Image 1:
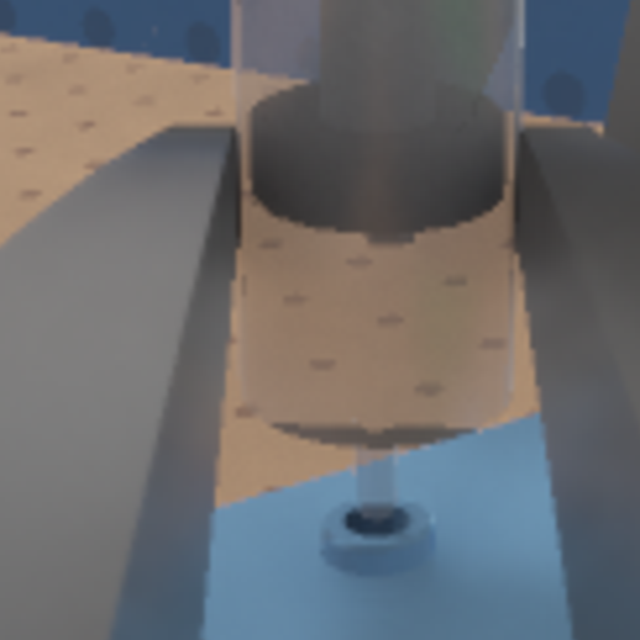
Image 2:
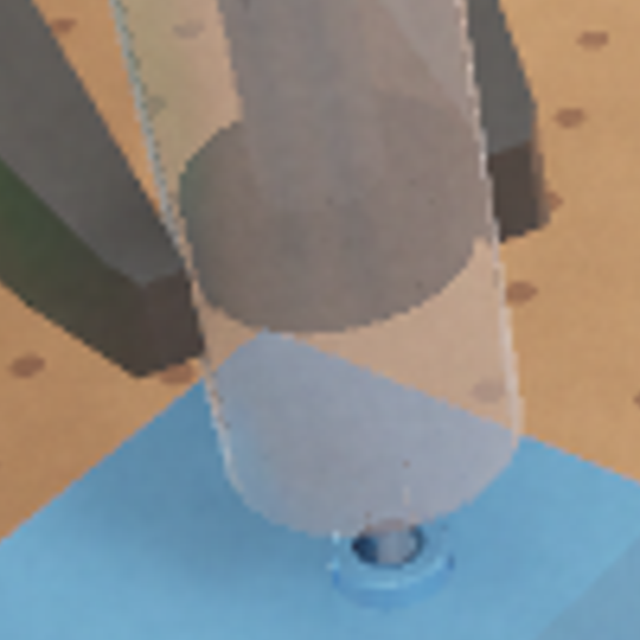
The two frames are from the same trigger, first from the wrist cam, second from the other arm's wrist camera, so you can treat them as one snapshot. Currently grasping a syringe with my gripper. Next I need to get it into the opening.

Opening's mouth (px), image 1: [376, 520]
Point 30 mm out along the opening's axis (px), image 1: [360, 175]
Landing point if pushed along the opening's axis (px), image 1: [375, 513]
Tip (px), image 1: [375, 510]
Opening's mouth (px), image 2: [389, 543]
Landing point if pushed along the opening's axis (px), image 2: [396, 552]
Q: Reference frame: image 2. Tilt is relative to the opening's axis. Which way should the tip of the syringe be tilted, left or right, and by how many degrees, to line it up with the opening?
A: Left, 3 degrees
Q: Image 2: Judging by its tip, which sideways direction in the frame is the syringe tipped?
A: Right
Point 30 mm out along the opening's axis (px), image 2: [347, 218]
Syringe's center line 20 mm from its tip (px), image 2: [354, 342]
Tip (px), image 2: [395, 550]
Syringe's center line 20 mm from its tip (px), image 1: [376, 287]
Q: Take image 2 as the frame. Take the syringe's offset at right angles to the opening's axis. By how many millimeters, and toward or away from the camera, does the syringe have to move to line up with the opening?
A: 1 mm away from the camera.
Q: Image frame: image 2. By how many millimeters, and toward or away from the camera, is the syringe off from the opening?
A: 1 mm toward the camera.
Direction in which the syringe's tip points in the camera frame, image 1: [0.00, 0.94, 0.35]
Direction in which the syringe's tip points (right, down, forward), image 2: [0.16, 0.68, 0.72]
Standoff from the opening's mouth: 0 mm
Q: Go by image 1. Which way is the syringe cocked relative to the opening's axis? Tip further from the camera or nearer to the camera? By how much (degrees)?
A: 1 deg further
